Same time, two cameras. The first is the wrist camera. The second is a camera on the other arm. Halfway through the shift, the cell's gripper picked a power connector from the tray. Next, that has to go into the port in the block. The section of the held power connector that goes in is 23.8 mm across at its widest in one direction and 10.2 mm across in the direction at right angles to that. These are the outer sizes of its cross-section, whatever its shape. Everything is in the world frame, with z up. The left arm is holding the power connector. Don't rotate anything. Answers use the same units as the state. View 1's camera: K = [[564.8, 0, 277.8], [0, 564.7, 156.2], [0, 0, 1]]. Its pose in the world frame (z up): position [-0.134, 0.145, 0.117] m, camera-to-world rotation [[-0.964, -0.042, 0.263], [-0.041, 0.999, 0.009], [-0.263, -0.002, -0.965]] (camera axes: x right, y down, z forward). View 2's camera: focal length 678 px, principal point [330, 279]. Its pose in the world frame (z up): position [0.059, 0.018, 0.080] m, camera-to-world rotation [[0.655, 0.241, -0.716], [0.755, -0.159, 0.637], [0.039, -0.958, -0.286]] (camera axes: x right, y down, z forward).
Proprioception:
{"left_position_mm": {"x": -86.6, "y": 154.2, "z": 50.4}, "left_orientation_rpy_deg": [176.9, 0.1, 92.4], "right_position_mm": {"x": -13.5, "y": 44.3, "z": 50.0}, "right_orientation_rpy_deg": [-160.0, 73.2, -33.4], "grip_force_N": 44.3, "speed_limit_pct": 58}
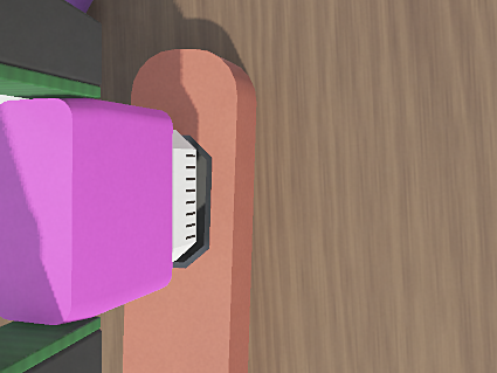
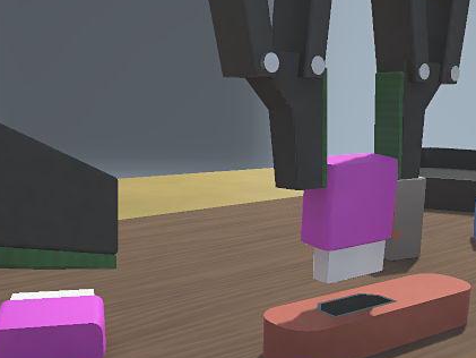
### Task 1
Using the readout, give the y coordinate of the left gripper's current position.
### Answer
154.2
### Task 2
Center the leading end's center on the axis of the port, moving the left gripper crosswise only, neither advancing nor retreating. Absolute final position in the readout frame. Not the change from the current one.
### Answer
{"x": -84.0, "y": 156.3, "z": 50.4}
